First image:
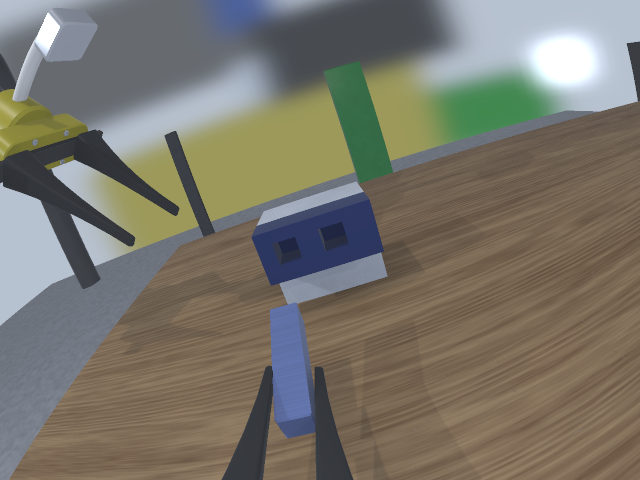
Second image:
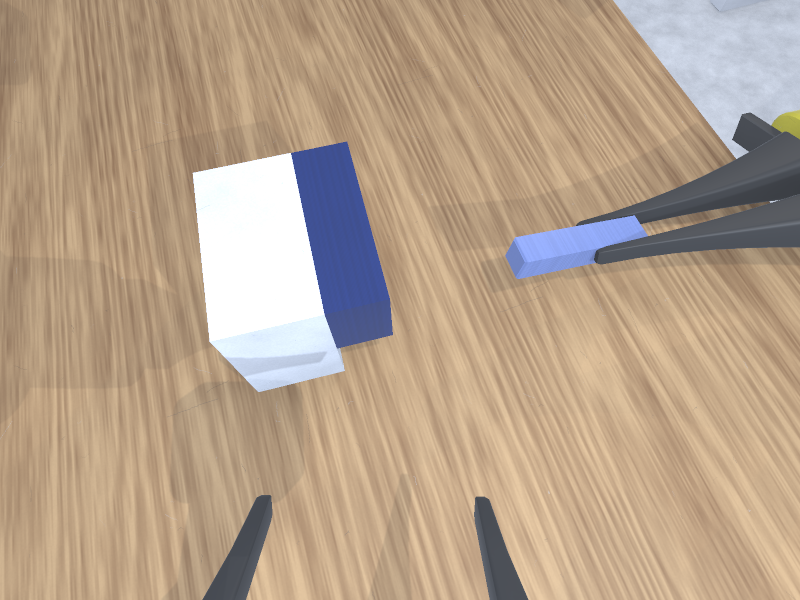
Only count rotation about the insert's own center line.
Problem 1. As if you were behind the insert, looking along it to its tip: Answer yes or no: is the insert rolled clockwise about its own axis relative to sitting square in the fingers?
no
